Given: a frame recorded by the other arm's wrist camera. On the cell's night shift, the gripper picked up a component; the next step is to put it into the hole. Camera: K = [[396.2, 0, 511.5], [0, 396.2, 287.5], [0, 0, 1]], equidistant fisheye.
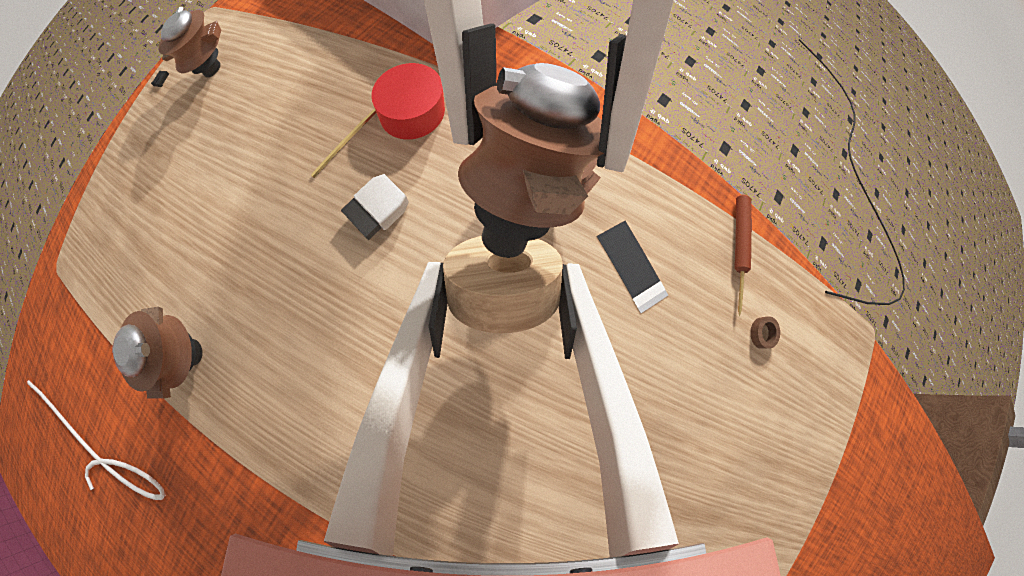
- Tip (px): [503, 242]
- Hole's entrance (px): [509, 259]
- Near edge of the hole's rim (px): [509, 271]
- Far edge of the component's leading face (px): [504, 228]
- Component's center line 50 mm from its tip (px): [543, 125]
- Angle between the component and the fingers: 16 degrees
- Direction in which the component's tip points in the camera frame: [-0.25, 0.63, 0.73]
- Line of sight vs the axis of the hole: 59 degrees
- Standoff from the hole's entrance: 11 mm
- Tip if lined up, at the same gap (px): [508, 235]
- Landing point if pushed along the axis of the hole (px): [503, 266]
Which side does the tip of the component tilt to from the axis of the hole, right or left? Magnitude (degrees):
Left, 15 degrees
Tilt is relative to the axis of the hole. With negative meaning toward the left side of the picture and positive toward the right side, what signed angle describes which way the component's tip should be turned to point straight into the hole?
+15°
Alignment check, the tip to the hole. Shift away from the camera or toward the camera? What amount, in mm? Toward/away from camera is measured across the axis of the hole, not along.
Away, 5 mm
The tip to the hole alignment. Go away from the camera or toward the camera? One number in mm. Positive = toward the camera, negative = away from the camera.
-5
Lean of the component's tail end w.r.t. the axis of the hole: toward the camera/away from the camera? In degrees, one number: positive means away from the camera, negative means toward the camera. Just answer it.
-14
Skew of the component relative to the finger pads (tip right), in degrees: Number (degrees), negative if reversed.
-16
